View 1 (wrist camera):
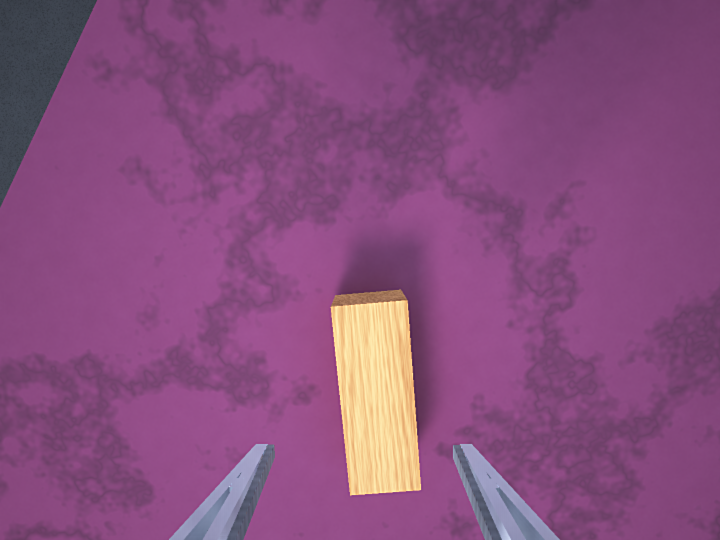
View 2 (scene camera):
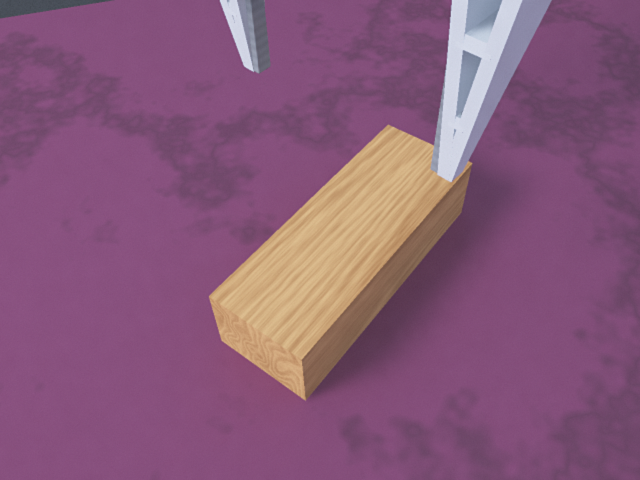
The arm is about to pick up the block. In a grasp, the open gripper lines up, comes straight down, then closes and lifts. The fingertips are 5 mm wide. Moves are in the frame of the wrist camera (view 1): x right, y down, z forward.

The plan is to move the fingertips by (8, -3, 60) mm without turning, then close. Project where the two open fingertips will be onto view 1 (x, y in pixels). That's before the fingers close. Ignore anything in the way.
(318, 383) and (435, 383)

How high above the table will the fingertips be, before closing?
5 mm

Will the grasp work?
Yes.
